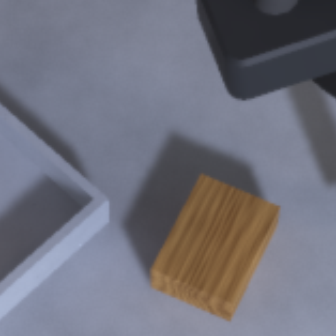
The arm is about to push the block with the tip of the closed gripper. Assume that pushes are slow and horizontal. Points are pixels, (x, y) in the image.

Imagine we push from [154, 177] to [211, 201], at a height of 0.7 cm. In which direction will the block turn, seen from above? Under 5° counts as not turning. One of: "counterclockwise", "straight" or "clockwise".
clockwise
